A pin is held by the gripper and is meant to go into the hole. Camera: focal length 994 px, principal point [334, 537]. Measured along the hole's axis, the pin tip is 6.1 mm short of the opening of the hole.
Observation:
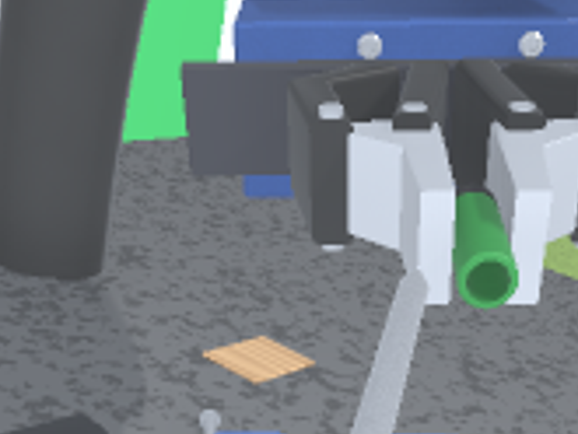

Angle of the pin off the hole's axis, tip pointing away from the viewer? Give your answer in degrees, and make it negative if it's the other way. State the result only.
5

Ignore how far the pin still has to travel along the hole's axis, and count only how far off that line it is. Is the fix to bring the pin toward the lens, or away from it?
Away from the lens, 7.3 mm.

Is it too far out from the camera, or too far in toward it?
Too far in toward the camera, 7.3 mm.

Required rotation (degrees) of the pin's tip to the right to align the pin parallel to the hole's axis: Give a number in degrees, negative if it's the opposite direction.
-9
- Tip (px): [418, 270]
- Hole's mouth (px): [488, 281]
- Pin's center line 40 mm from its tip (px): [380, 401]
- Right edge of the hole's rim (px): [510, 276]
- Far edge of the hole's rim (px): [491, 301]
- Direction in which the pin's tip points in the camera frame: [0.17, -0.59, 0.79]
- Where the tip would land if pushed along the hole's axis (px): [416, 253]
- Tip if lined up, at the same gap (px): [492, 299]
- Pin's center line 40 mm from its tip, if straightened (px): [437, 416]
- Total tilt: 10°
